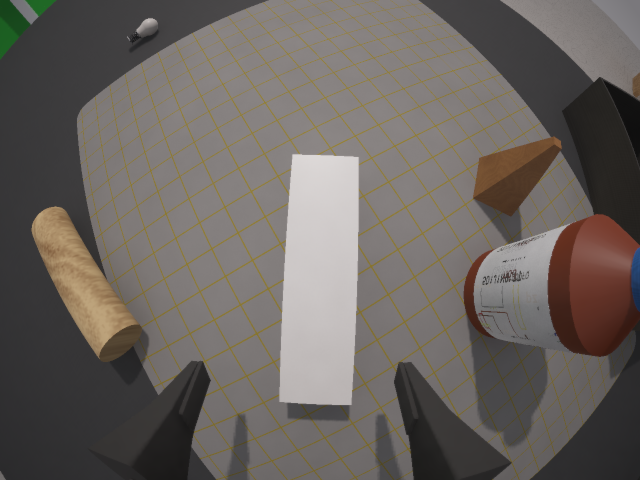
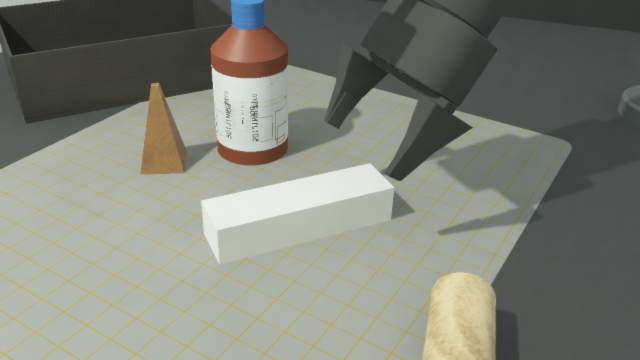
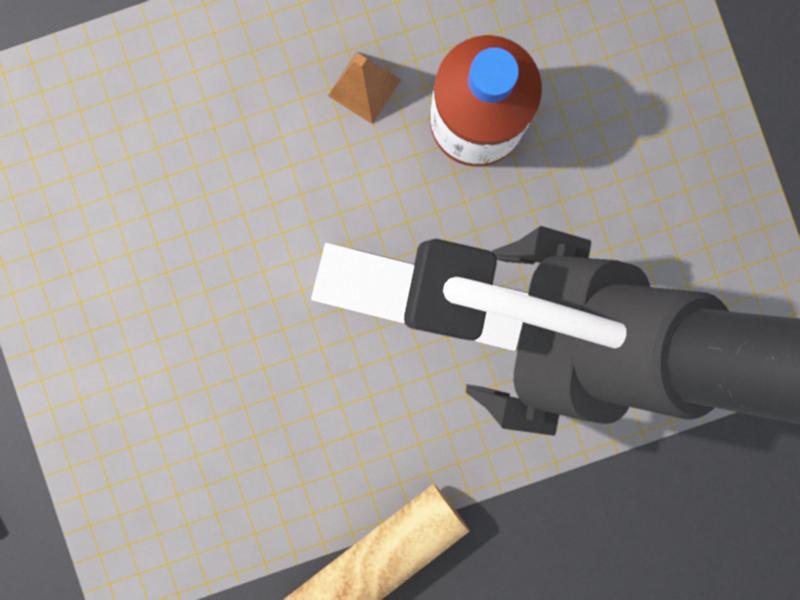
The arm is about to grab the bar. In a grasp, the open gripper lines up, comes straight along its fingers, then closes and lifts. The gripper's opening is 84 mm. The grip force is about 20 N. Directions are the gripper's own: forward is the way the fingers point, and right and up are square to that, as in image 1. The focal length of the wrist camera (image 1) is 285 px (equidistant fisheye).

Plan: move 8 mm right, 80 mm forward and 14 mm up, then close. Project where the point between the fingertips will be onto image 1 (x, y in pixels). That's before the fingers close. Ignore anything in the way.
[317, 261]

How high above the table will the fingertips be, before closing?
8 mm

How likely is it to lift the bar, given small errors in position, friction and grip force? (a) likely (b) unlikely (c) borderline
a
